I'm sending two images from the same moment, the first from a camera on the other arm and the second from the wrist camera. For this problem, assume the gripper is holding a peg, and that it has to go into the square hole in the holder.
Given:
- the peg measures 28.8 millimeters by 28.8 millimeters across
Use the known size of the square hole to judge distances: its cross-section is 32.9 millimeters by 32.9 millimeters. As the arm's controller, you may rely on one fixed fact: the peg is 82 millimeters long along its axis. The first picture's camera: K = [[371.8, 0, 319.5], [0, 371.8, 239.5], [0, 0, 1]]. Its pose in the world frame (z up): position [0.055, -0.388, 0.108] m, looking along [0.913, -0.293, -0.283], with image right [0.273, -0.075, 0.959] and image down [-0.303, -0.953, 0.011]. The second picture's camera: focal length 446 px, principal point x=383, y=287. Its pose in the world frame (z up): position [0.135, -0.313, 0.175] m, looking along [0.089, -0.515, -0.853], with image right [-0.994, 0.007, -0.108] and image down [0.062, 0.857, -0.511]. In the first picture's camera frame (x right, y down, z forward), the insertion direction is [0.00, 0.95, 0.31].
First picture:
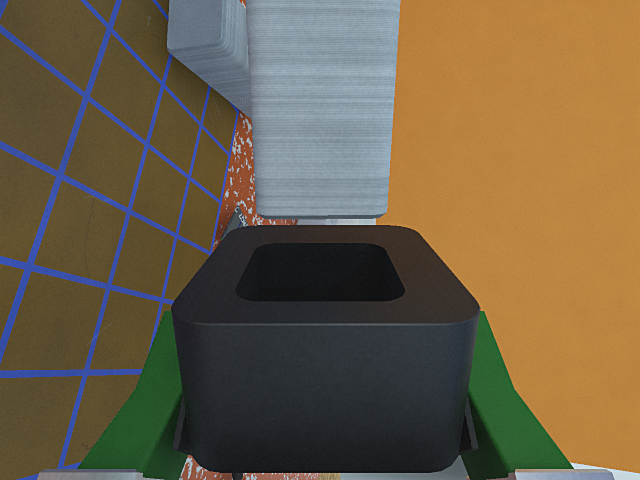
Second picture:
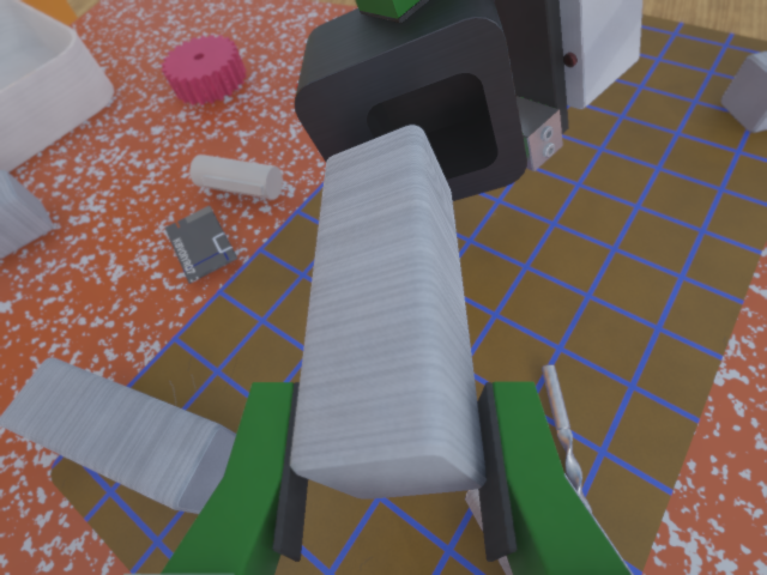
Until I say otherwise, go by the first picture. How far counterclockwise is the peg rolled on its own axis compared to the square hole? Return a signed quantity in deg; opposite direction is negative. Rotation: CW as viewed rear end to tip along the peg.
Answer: 3.1
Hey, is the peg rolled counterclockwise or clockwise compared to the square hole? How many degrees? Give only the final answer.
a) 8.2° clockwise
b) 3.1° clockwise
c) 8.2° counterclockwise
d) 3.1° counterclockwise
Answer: d
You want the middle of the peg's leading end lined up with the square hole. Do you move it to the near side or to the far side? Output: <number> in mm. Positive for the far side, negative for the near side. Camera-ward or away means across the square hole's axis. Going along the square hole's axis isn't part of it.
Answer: -14.0
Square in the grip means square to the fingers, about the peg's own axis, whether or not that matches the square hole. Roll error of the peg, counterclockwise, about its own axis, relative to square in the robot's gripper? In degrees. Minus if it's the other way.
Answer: 24.6
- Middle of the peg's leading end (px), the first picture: x=319, y=205
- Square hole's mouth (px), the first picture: x=320, y=266
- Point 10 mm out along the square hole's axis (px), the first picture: x=320, y=223
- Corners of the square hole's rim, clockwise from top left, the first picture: x=257, y=242, x=382, y=242, x=411, y=301, x=229, y=301
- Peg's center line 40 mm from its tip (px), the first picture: x=320, y=23
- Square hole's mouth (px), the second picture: x=434, y=138
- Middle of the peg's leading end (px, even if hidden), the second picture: x=390, y=177
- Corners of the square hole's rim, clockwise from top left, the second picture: x=360, y=110, x=478, y=66, x=501, y=163, x=401, y=193
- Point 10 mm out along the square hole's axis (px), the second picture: x=437, y=160
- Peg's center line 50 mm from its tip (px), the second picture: x=392, y=327
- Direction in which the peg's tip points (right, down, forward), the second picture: [0.00, -0.81, 0.58]
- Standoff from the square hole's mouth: 10.7 mm
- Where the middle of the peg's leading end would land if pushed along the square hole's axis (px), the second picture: x=390, y=153
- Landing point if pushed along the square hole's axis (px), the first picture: x=319, y=246
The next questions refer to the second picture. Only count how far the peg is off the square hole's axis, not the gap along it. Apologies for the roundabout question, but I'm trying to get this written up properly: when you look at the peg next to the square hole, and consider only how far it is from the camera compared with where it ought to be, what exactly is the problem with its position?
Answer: It's too far from the camera
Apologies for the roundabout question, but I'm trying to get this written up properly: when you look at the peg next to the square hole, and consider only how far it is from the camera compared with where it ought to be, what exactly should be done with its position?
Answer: Move it closer to the camera
